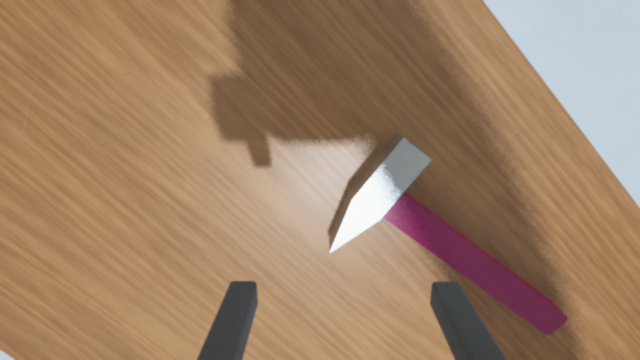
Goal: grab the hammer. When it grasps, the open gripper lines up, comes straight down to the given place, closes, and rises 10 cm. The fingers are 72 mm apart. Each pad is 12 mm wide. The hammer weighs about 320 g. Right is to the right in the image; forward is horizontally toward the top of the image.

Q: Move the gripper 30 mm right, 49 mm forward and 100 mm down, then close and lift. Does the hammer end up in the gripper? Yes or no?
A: No
